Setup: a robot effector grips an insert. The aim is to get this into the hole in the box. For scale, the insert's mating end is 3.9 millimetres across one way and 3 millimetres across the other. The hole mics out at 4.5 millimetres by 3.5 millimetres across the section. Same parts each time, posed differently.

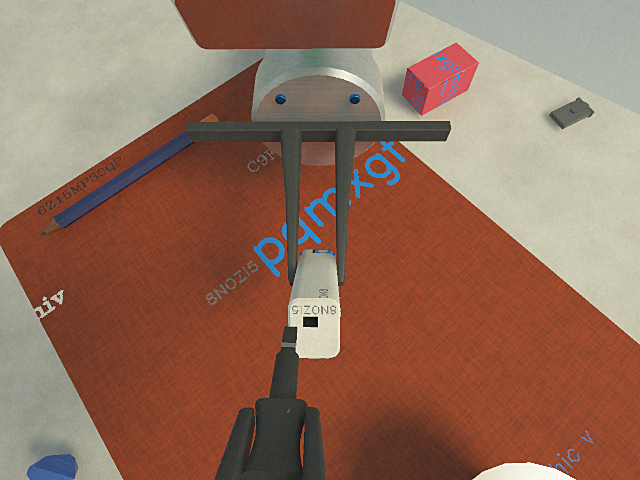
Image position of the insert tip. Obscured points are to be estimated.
(290, 329)
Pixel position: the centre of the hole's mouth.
(310, 321)
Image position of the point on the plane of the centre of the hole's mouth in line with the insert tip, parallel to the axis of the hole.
(292, 321)
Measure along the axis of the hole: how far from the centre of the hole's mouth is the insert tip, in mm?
5.8 mm

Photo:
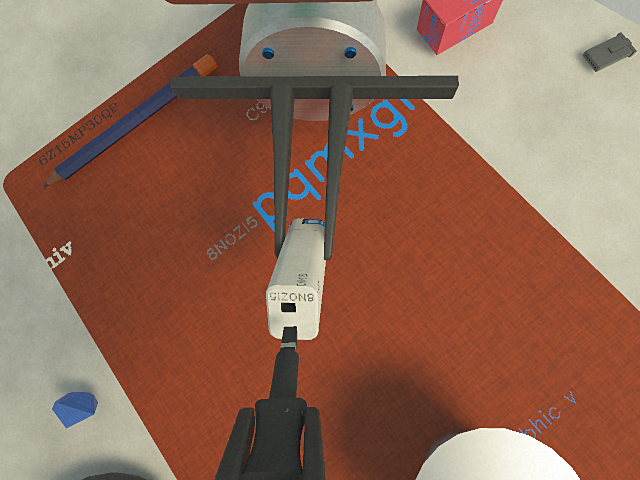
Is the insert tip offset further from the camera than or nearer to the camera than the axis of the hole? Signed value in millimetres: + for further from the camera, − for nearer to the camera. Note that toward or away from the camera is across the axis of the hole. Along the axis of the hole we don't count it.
1.7
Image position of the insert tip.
(290, 329)
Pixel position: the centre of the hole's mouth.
(288, 307)
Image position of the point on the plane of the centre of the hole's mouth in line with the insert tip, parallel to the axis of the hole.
(294, 313)
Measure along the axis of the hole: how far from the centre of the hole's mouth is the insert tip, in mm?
8.2 mm

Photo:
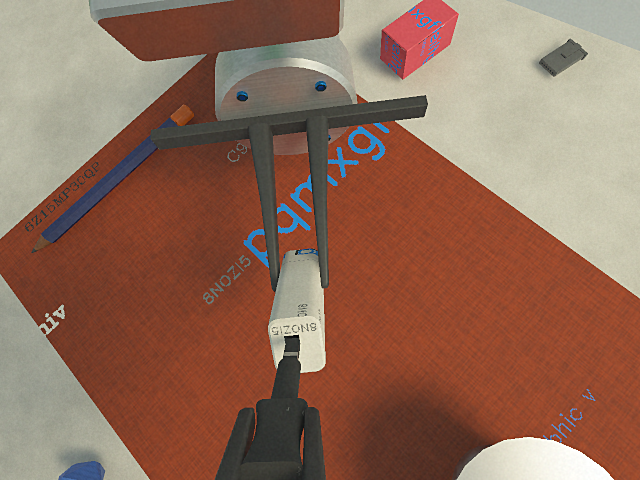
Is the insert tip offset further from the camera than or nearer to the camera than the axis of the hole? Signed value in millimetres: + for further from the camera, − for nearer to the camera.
-1.8
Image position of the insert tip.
(293, 341)
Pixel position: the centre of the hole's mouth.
(292, 340)
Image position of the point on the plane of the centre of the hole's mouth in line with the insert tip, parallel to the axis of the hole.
(294, 335)
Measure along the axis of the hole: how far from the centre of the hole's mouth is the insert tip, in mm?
3.2 mm

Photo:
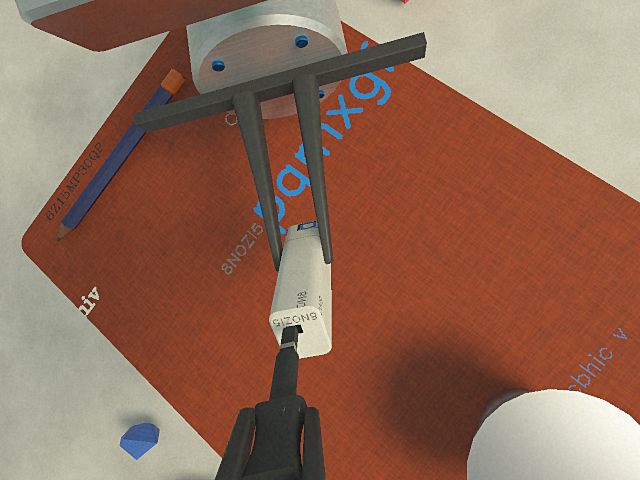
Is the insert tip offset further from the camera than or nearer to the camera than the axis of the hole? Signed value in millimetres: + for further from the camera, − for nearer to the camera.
-3.1
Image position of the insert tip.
(290, 329)
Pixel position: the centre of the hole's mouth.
(294, 329)
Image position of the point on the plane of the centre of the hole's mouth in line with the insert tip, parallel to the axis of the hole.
(291, 321)
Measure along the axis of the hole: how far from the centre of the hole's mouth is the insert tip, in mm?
3.4 mm

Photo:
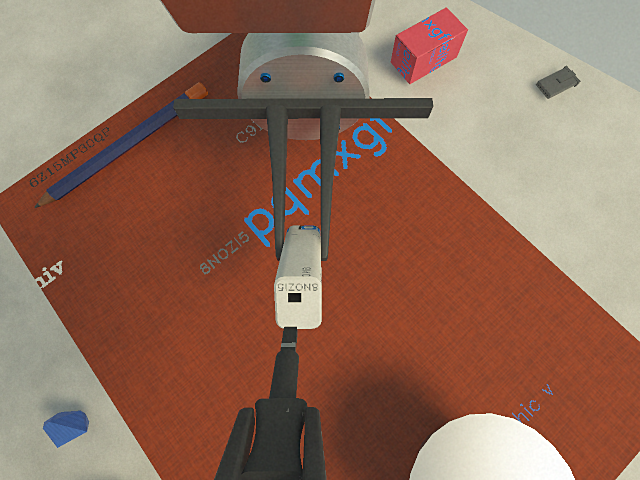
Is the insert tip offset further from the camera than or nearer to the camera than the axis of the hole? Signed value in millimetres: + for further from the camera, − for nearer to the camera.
0.0
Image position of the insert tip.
(290, 329)
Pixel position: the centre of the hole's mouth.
(294, 297)
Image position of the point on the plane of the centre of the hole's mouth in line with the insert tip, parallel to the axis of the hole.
(294, 297)
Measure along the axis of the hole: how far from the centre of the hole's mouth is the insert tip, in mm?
19.5 mm

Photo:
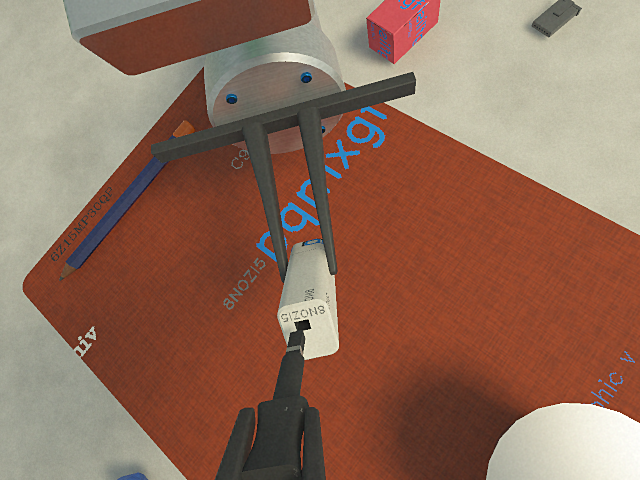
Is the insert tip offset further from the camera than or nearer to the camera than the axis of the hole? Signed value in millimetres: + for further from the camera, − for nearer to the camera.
-0.3
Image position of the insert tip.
(298, 334)
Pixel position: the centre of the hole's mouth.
(302, 325)
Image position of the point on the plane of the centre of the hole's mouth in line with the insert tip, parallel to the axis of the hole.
(299, 324)
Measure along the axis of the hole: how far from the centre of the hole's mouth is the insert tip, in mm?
5.4 mm

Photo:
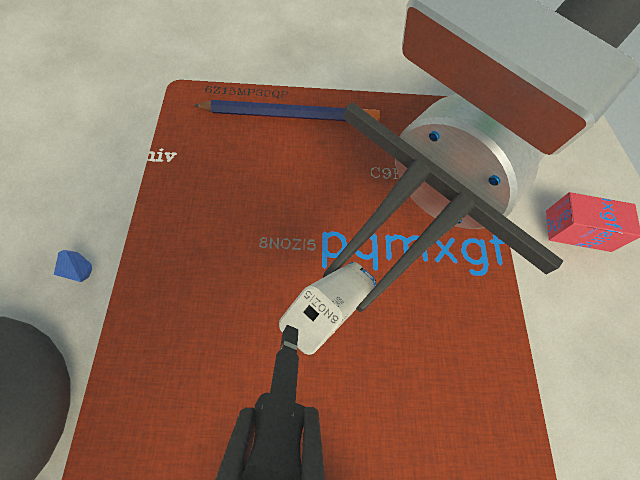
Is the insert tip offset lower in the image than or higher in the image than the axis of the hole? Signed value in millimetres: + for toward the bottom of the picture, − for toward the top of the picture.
1.3
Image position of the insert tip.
(290, 329)
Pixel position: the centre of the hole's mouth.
(311, 313)
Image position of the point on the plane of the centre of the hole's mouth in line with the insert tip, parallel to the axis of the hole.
(308, 316)
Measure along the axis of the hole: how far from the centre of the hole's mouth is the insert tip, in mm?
13.9 mm

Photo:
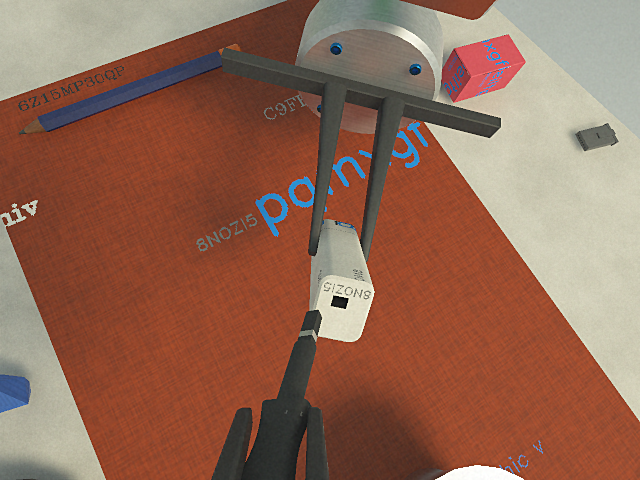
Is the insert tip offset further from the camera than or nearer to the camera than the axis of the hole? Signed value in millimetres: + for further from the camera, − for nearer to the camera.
2.4
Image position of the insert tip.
(314, 313)
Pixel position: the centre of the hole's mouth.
(339, 302)
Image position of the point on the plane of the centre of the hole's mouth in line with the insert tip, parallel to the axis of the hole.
(314, 310)
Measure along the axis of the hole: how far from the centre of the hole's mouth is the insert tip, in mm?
1.6 mm
